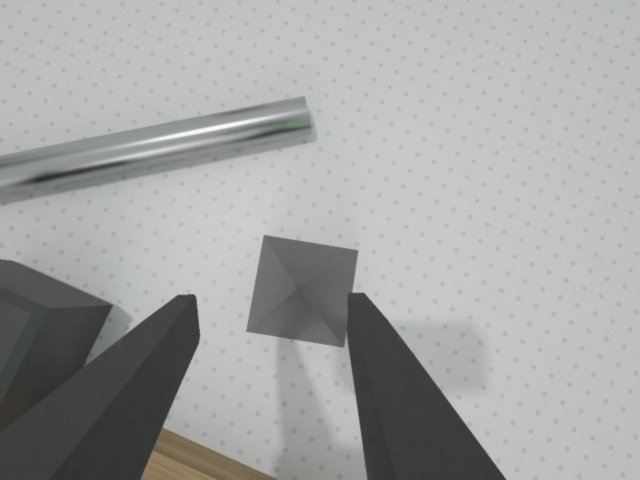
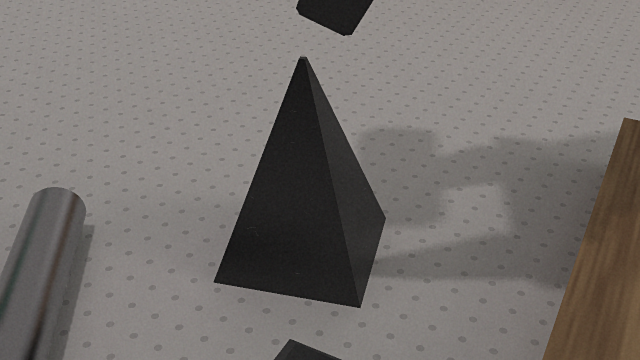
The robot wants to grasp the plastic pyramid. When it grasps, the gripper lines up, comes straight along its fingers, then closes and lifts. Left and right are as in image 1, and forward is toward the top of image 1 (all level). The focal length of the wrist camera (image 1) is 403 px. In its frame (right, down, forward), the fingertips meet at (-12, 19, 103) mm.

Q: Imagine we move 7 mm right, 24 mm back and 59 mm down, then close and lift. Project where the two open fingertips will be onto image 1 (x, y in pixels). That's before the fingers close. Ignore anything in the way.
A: (256, 369) and (352, 368)

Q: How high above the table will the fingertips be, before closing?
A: 27 mm

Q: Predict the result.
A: The fingers miss it, and close on air.

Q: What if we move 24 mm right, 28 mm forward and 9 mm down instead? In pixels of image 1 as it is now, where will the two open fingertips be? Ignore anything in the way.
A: (294, 216) and (425, 215)

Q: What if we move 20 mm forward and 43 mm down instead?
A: (233, 254) and (336, 253)

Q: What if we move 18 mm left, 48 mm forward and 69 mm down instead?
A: (205, 197) and (291, 196)

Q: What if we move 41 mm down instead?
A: (230, 309) and (337, 308)

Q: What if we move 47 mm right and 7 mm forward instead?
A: (380, 289) and (525, 287)

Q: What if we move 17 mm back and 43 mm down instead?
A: (230, 358) and (337, 357)

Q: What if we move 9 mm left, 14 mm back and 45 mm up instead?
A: (37, 435) and (311, 430)
